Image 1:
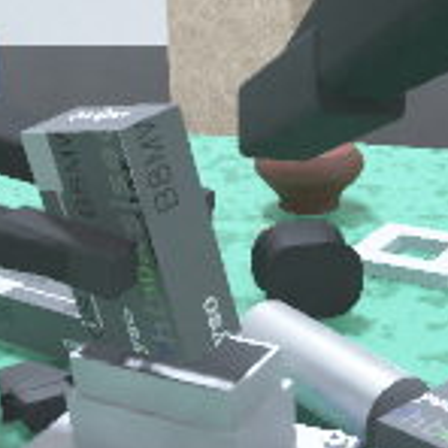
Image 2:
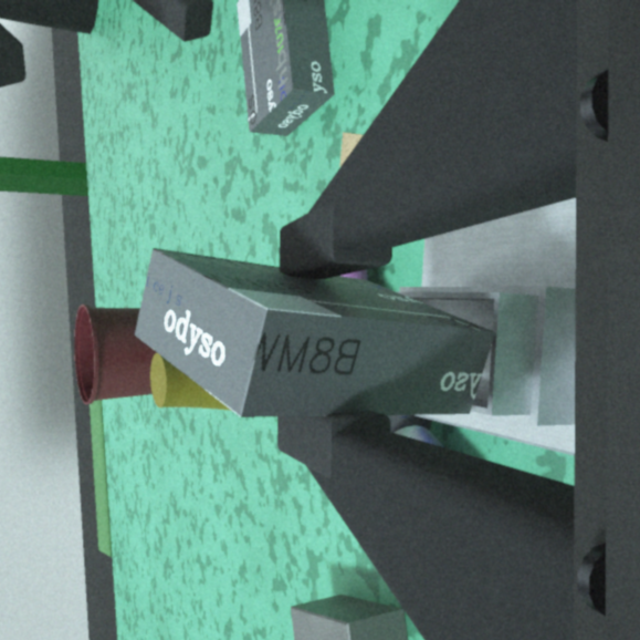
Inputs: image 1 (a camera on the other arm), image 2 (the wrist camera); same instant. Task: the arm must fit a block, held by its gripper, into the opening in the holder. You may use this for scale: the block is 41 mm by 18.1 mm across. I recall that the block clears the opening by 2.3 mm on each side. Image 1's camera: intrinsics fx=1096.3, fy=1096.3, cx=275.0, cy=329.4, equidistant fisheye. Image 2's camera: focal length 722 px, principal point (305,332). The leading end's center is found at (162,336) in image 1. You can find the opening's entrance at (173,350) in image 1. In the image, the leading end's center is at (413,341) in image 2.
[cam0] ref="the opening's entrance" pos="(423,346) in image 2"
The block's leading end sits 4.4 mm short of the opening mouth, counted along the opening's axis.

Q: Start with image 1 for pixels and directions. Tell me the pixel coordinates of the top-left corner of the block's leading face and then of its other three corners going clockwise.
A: (88,341), (138,310), (242,330), (189,365)
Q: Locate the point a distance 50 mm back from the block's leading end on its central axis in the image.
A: (105,149)
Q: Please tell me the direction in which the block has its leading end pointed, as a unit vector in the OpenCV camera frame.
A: [0.24, 0.88, 0.40]
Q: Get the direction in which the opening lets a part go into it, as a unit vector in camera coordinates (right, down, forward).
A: [0.05, 0.88, 0.47]
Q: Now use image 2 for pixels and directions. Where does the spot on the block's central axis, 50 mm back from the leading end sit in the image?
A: (229,326)
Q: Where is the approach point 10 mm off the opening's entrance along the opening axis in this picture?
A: (387,344)
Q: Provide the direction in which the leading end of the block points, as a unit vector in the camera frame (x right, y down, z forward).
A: [0.77, 0.06, 0.63]
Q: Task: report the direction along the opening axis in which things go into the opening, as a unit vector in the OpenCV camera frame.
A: [0.88, 0.04, 0.47]
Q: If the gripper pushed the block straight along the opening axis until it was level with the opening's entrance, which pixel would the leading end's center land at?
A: (429,342)
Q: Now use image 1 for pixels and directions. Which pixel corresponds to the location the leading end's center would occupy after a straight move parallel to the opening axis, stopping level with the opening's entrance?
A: (164,351)
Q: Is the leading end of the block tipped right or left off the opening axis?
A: right
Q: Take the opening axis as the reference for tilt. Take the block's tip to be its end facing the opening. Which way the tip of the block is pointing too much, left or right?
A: It points too much to the right.
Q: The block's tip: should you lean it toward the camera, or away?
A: away
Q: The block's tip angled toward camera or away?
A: toward
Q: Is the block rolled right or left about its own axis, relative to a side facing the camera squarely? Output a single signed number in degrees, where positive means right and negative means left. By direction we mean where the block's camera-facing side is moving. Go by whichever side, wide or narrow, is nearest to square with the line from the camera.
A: 34.1
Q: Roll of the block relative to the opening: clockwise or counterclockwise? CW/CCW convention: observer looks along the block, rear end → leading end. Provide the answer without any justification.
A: clockwise
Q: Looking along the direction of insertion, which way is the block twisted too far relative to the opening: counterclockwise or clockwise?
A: clockwise
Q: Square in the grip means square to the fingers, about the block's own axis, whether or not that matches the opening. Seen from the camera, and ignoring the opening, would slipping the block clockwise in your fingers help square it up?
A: No
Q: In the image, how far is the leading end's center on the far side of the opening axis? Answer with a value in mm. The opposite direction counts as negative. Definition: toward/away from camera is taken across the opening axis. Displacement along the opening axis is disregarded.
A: 0
